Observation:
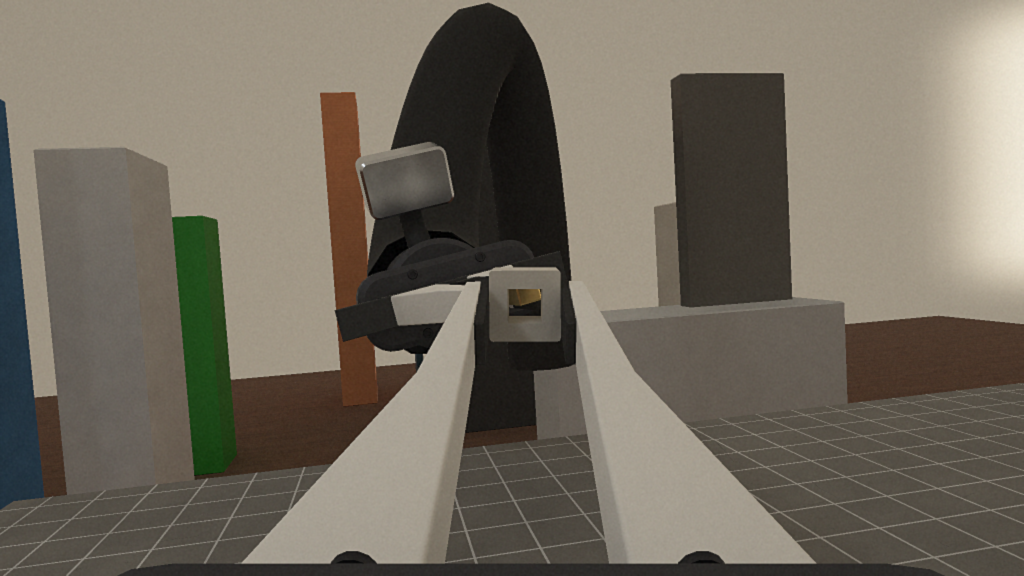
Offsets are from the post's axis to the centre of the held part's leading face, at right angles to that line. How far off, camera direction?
2.7 mm too close to the camera.
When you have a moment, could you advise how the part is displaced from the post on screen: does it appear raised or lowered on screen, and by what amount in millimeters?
Lowered, 2.7 mm
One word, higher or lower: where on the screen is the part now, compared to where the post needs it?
lower
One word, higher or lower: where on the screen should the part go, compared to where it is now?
higher
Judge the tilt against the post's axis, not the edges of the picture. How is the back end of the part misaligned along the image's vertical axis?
Tilted down
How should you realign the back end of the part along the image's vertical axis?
Tilt it up
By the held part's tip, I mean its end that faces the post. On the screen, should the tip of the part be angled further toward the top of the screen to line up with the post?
No
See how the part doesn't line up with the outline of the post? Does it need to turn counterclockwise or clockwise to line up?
counterclockwise
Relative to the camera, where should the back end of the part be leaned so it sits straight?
Away from the camera
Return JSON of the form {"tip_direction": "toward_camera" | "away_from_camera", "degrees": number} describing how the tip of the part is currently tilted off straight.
{"tip_direction": "away_from_camera", "degrees": 16}
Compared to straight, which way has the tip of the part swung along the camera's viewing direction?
Away from the camera
